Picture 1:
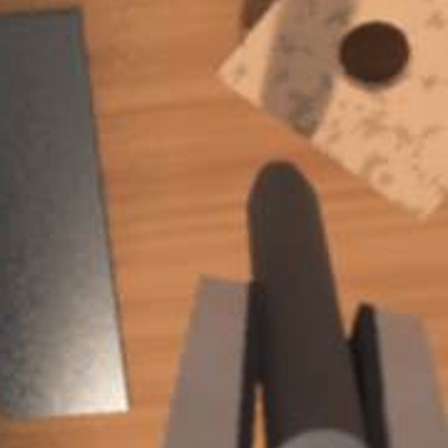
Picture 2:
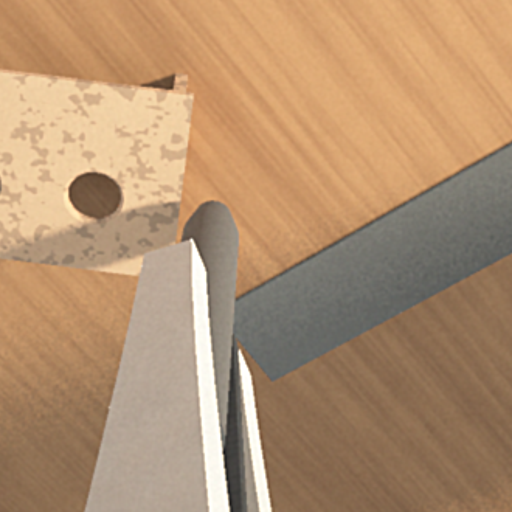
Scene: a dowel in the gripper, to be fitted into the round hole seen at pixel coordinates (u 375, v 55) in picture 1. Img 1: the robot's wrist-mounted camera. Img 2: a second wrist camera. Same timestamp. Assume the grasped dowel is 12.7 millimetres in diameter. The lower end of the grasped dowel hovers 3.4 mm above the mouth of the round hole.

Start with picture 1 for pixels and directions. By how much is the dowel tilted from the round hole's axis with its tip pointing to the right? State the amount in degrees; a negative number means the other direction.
-3
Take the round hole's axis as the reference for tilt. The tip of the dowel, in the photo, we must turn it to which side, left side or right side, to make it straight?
right
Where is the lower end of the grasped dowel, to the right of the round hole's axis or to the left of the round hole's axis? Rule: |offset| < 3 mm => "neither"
Left
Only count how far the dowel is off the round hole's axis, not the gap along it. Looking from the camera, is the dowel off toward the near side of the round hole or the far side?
Far side
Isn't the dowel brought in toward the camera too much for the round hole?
No
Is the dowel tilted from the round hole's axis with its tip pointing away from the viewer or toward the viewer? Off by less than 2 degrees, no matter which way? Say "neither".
neither
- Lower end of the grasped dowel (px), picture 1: (278, 181)
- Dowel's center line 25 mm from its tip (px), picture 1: (291, 273)
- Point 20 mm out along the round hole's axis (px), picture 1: (390, 114)
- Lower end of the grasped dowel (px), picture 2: (213, 217)
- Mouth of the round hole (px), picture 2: (93, 197)
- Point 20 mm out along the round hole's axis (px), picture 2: (76, 251)
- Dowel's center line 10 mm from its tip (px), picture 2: (209, 242)
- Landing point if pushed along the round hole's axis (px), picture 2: (213, 208)
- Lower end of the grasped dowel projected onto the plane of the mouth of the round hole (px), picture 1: (278, 170)
